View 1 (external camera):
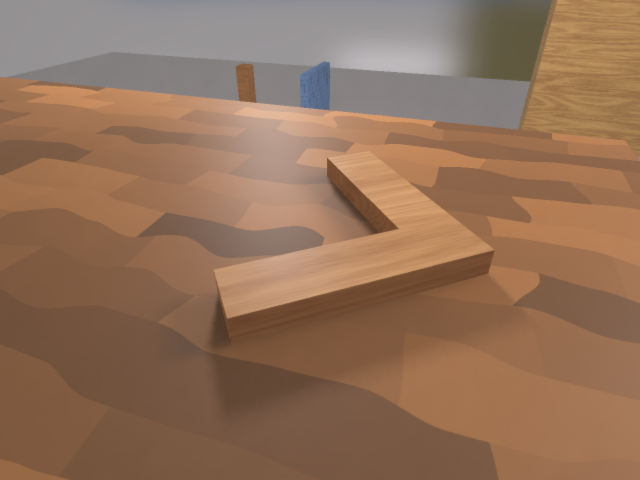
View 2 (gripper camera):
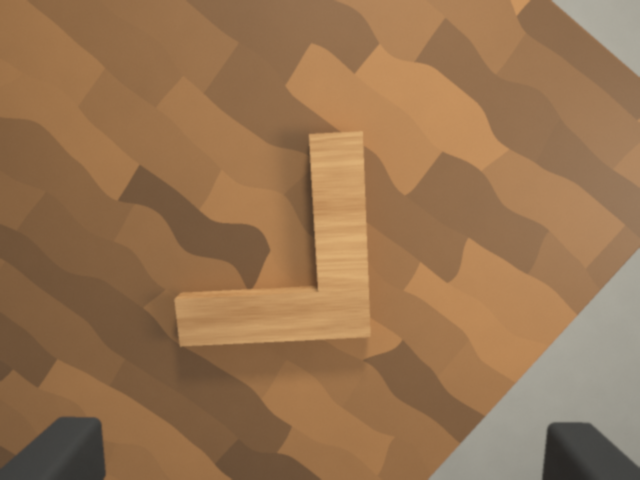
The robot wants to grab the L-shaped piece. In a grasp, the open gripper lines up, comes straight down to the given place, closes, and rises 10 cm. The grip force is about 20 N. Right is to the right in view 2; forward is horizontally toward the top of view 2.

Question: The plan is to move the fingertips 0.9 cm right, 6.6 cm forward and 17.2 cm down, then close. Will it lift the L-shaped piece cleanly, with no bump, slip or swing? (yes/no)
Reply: yes

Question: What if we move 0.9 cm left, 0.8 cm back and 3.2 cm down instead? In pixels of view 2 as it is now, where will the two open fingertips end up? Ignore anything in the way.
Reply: [128, 402] and [452, 406]
